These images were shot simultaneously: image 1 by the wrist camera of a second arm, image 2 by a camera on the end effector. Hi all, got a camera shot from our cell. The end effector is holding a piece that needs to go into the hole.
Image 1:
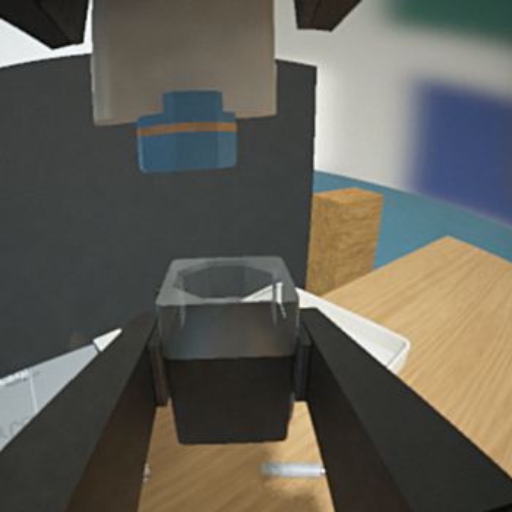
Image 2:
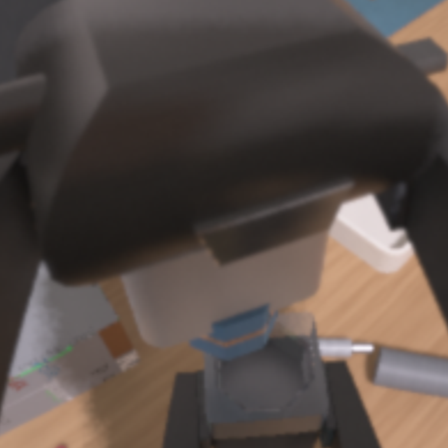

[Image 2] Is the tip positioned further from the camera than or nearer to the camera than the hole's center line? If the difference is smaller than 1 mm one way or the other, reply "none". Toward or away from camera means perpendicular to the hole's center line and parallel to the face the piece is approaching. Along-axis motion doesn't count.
none

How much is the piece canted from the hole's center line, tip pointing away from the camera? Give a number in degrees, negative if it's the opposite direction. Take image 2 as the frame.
0

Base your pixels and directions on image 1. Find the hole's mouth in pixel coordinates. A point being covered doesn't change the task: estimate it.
(227, 276)

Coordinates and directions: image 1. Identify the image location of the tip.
(187, 167)

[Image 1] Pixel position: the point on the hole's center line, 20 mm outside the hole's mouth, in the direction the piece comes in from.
(224, 164)

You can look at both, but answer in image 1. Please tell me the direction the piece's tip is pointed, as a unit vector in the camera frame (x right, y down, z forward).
[0.01, 0.85, 0.53]

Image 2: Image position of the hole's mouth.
(263, 365)

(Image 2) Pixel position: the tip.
(228, 318)

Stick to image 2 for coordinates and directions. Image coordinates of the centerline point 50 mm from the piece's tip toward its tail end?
(211, 63)

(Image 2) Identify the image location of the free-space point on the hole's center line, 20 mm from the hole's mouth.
(265, 315)

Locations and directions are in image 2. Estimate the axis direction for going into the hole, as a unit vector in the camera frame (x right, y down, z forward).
[0.02, 0.74, 0.67]

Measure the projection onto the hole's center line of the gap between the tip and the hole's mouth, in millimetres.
19.7 mm

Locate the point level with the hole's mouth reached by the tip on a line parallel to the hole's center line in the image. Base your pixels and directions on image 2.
(231, 367)

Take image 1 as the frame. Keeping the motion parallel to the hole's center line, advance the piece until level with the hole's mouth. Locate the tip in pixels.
(193, 277)

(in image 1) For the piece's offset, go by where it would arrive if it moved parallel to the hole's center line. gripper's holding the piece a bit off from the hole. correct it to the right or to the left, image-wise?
to the right

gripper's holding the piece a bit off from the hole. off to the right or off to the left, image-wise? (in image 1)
to the left
